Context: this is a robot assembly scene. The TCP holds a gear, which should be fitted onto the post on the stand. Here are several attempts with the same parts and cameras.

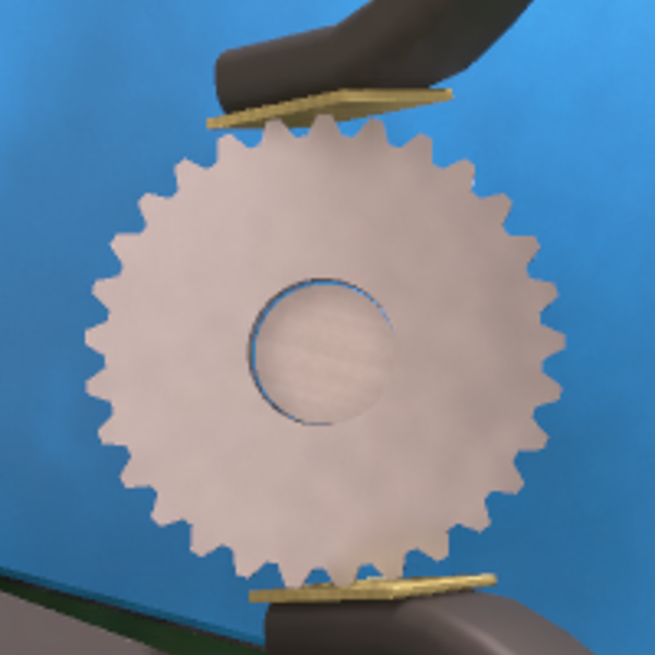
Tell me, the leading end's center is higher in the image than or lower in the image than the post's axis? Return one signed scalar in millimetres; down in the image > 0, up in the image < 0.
0.0

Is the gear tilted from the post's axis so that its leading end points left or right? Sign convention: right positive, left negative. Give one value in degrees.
0

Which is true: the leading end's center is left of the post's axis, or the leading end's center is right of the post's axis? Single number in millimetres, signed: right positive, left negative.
0.0
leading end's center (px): (324, 353)
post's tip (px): (325, 354)
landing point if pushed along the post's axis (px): (325, 354)

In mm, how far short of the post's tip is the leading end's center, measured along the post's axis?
Can't tell exactly from nearly end-on: probably 0 to 29 mm. A side view would settle it.

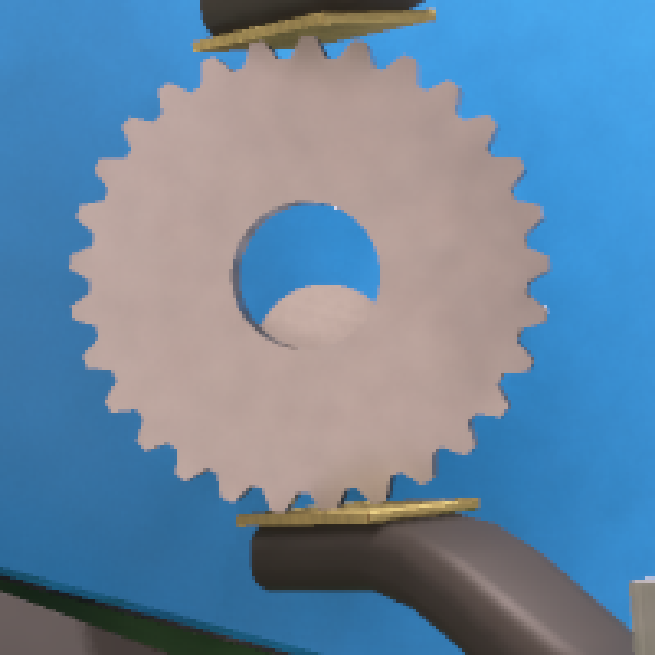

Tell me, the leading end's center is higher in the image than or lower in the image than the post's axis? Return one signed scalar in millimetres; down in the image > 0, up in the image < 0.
-7.4

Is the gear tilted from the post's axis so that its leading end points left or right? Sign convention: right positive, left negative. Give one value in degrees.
3

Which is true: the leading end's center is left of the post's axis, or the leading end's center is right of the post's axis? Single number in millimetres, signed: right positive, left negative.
-1.1
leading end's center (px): (312, 276)
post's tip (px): (325, 354)
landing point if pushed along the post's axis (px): (314, 278)

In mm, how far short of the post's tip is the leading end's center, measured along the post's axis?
Can't tell exactly from nearly end-on: probably 0 to 30 mm. A side view would settle it.

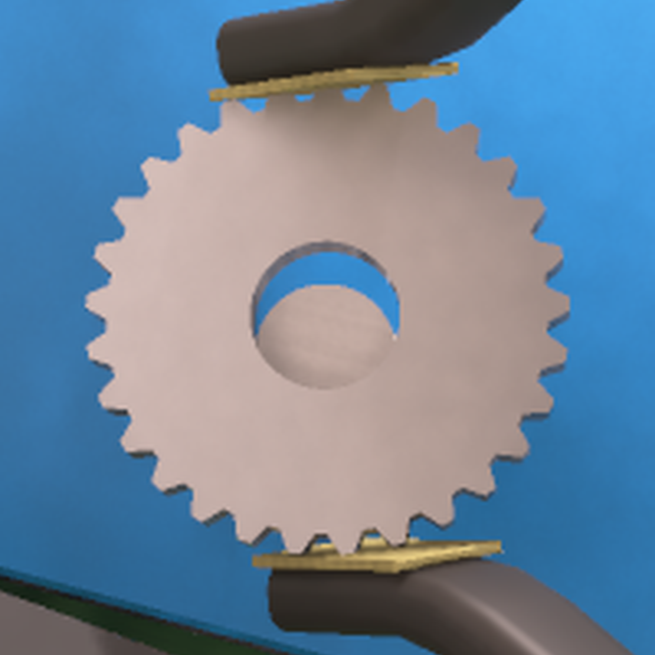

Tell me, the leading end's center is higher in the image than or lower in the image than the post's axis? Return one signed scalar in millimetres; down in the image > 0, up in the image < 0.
-2.7

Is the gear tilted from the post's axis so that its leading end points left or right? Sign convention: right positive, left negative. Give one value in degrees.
1

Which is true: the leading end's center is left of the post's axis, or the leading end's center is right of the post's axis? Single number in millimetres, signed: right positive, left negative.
0.5
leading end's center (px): (328, 324)
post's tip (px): (325, 354)
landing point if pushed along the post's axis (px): (330, 326)

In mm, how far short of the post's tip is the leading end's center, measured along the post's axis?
Can't tell exactly from nearly end-on: probably 0 to 32 mm. A side view would settle it.

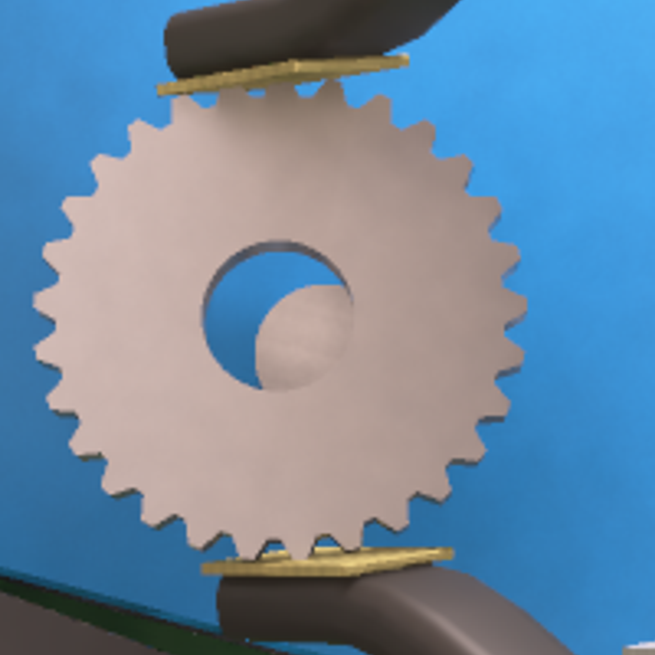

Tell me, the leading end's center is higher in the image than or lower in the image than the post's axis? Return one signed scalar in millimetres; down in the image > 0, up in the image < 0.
-2.5

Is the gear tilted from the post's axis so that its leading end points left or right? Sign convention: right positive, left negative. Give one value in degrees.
-1

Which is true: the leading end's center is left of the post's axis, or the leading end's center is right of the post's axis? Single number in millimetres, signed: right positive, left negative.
-3.8
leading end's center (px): (279, 325)
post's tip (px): (325, 354)
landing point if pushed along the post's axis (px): (286, 329)

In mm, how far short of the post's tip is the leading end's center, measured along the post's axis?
Can't tell exactly from nearly end-on: probably 4 to 39 mm. A side view would settle it.

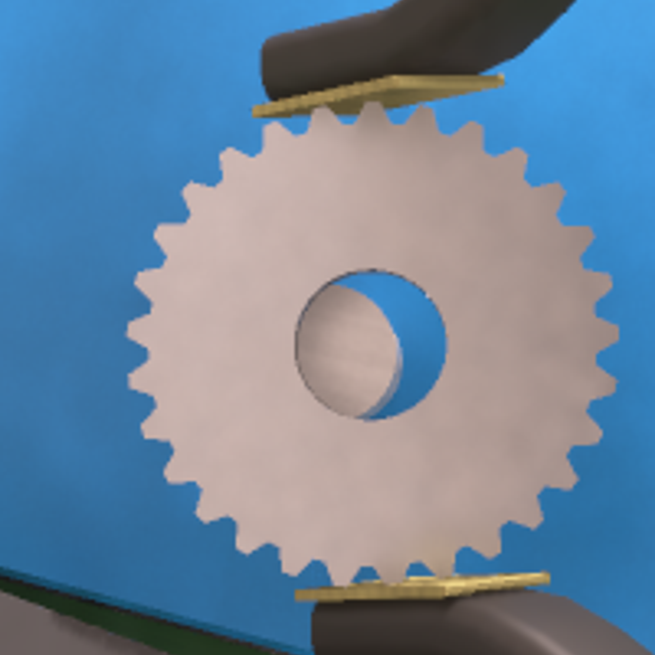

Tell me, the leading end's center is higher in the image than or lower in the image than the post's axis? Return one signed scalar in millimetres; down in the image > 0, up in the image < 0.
-0.5

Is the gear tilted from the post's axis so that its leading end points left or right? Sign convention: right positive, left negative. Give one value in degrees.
0

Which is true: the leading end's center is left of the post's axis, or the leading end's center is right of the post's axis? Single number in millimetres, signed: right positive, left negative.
4.7
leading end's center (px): (371, 346)
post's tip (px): (325, 354)
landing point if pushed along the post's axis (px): (374, 349)

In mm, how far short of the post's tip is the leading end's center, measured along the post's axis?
Can't tell exactly from nearly end-on: probably 1 to 36 mm. A side view would settle it.
